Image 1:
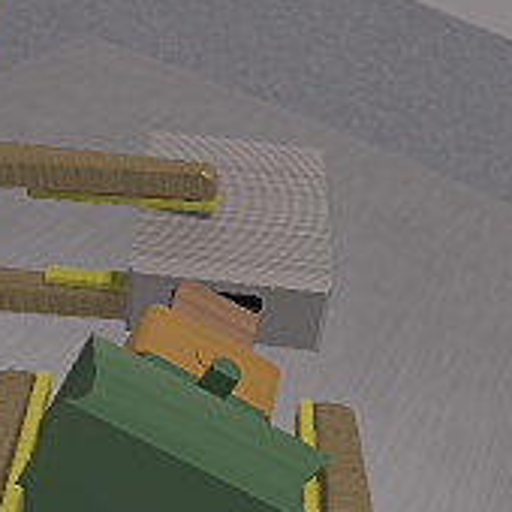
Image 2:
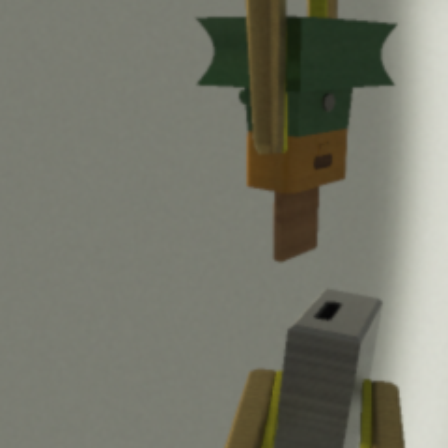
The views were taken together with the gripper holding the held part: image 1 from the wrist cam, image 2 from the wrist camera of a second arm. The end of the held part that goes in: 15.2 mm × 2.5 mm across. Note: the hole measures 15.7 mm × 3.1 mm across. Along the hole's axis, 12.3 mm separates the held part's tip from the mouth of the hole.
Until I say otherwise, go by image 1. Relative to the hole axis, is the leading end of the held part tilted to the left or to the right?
Right
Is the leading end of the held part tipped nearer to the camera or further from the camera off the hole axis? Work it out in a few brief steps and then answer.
If it were straight, the held part would be seen about 38° from end-on
It's seen about 35° from end-on
Its back end leans 38 - 35 = 3° nearer to the camera, so its leading end points further from the camera
So: Further
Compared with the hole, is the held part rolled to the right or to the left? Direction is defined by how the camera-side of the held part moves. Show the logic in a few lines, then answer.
Across its leading end, its midline runs from (181, 281) to (255, 320)
Matched to the hole, that would run from (177, 293) to (260, 308)
So it's rolled about 21° to the right
So: Right
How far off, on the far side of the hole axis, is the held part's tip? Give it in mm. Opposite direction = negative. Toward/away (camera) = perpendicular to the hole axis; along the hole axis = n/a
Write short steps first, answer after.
Image 1: leading end at (218, 300), hole at (216, 300)
Image 2: leading end at (295, 253), hole at (328, 310)
Let g be the gap along the axis, d the offset away from image 1's camera, and s the offset to the right in image 1
s ≈ 0.3 mm
In image 1 it looks 0.0 mm out along the axis: 0.62 g + 0.79 d = 0.0
In image 2 it looks 12.2 mm out along the axis: 0.96 g - 0.03 d + 0.28 s = 12.2
Solving: g = 12.3 mm, d = -9.7 mm
So: -9.7
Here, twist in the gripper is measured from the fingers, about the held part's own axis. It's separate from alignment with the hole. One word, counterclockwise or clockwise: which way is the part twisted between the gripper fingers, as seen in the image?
clockwise
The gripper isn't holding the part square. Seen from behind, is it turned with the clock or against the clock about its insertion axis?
It's turned with the clock.
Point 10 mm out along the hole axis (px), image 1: (214, 335)
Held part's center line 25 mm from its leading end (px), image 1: (192, 390)
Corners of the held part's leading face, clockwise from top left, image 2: (273, 260), (309, 245), (317, 247), (281, 262)
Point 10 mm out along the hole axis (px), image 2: (334, 269)
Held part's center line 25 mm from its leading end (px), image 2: (298, 149)
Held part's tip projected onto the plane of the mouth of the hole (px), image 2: (289, 303)
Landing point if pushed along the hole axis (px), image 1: (221, 258)
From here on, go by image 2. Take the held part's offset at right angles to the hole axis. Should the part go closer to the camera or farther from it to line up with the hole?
Closer
